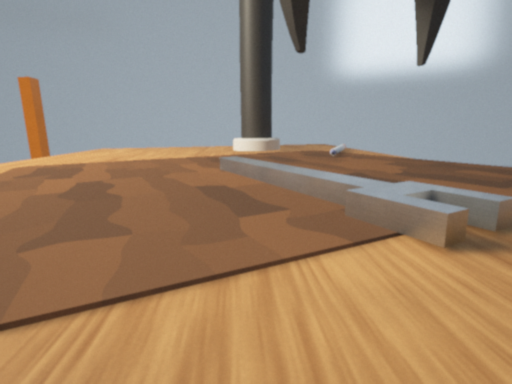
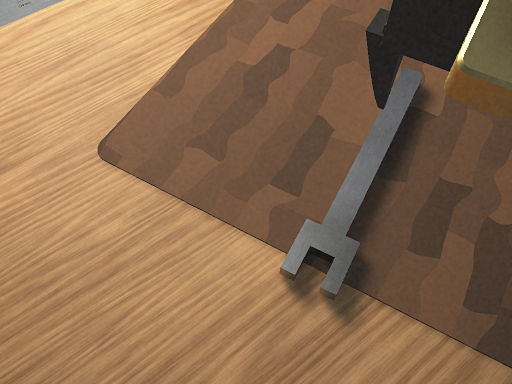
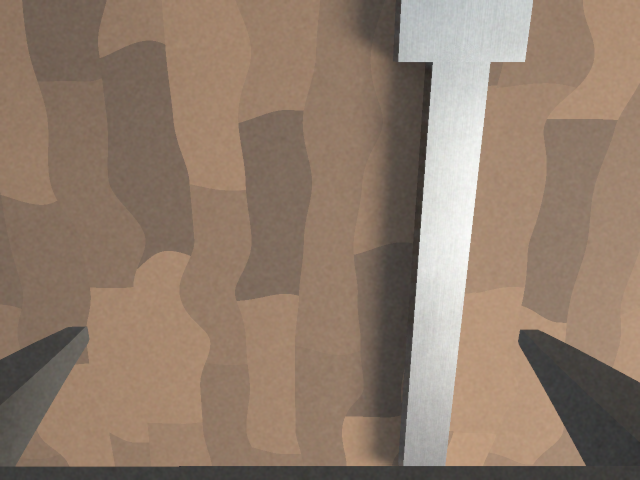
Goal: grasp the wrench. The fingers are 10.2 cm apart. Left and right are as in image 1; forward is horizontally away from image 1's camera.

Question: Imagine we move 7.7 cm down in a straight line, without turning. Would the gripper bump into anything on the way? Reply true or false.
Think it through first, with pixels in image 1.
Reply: Path of the gripper's tip: (367, 60) to (361, 176)
Height above the table: 8.1 cm to 0.4 cm
After 7.0 cm, a finger hits the wrench at (303, 171).
Answer: true
